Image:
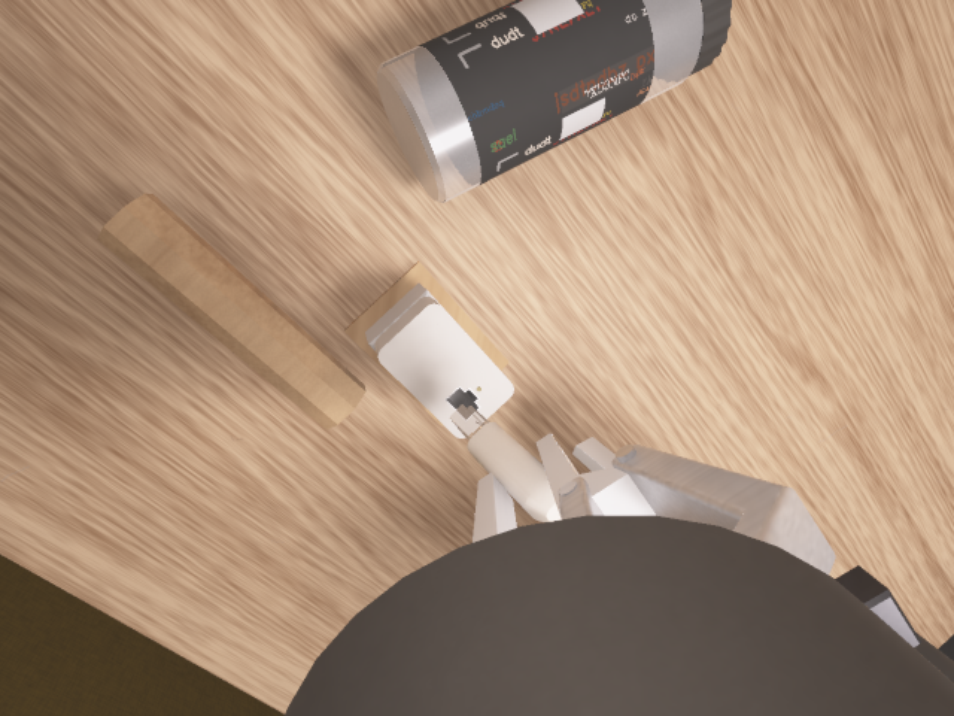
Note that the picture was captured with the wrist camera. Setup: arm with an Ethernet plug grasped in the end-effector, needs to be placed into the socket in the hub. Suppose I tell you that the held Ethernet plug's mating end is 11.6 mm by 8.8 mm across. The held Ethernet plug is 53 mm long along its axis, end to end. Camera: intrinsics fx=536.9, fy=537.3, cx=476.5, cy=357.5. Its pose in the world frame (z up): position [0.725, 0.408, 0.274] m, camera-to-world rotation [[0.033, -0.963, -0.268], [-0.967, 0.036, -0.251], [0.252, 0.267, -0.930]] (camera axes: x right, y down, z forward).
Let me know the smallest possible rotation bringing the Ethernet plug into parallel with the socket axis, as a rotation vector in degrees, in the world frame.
[-20, 12, 0]
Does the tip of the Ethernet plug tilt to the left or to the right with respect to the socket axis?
left
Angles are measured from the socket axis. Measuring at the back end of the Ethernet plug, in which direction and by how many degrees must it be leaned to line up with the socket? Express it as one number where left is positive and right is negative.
+20°
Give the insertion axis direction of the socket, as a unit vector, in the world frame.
[0.00, 0.00, -1.00]
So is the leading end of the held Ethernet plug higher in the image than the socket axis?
yes
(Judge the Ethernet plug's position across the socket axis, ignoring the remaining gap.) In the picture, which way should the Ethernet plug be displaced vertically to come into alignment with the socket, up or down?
Down
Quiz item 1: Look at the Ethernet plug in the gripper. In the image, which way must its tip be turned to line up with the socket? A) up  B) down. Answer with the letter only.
B
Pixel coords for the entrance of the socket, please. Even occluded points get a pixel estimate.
[462, 403]
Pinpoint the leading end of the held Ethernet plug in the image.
[462, 419]
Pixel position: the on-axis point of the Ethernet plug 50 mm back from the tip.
[553, 505]
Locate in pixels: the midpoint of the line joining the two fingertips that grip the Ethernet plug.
[524, 471]
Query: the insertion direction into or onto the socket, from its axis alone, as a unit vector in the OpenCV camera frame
[-0.25, -0.27, 0.93]
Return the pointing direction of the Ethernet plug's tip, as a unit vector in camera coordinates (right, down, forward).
[-0.56, -0.43, 0.71]
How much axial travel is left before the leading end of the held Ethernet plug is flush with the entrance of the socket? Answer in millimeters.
20.5 mm
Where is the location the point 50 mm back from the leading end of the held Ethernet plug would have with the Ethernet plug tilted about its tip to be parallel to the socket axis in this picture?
[503, 487]
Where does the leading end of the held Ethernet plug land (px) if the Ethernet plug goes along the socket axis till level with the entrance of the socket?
[450, 399]
